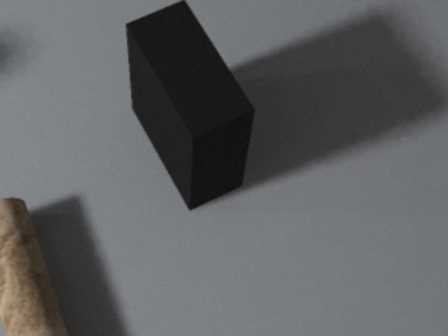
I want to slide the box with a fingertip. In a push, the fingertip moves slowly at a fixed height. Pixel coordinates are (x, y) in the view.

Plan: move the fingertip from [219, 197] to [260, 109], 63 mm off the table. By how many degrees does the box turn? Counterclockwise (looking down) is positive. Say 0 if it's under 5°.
38

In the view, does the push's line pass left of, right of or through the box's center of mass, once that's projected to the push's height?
Right of it

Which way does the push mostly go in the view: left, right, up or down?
up
